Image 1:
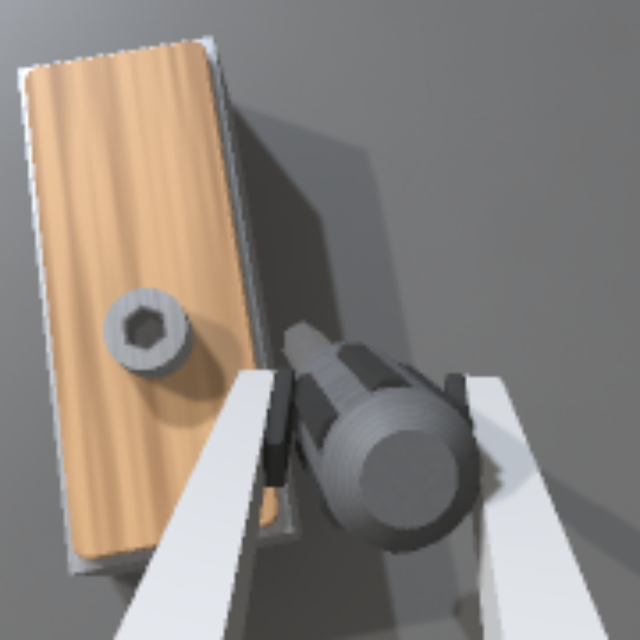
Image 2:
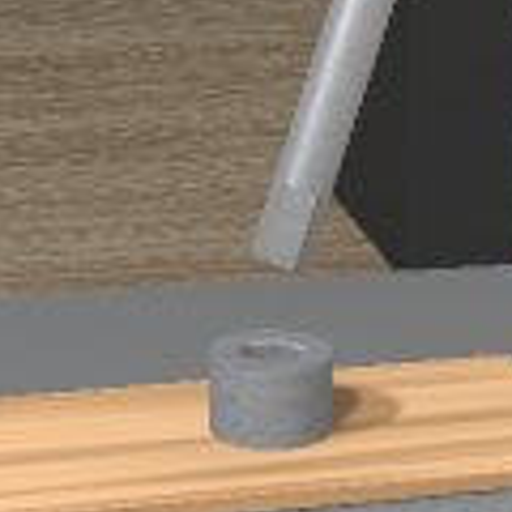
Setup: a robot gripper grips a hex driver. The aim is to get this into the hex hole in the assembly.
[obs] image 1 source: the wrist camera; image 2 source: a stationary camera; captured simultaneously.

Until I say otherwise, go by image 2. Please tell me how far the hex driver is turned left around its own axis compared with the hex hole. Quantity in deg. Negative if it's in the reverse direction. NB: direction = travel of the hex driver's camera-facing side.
+12

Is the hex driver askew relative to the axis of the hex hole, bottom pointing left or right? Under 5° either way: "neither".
left

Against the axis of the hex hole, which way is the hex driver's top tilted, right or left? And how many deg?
right, 18°

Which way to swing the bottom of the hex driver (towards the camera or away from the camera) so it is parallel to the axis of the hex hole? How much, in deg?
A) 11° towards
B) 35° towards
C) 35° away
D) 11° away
D

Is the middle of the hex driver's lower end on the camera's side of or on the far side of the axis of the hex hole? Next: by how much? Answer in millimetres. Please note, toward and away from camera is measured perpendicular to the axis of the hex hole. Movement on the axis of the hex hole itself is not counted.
far side, 27.6 mm

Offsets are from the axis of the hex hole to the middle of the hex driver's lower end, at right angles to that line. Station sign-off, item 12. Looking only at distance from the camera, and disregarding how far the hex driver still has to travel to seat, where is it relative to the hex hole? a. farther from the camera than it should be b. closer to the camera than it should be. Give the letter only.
a
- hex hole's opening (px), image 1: [144, 328]
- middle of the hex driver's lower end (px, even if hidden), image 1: [301, 341]
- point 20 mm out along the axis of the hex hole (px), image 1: [121, 300]
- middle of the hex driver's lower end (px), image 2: [276, 264]
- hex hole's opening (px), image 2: [271, 350]
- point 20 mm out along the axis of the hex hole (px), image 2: [271, 183]
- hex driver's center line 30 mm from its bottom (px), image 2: [353, 30]
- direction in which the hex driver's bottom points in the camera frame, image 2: [-0.33, 0.91, 0.24]
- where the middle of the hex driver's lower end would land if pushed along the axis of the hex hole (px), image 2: [276, 273]
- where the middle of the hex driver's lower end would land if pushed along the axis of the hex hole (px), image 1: [302, 343]

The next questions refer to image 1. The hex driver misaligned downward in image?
Yes

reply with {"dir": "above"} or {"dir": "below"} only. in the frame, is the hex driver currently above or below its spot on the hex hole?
{"dir": "below"}

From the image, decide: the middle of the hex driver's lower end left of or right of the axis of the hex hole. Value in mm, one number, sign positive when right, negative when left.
+27.4

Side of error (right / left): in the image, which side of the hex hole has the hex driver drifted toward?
Right
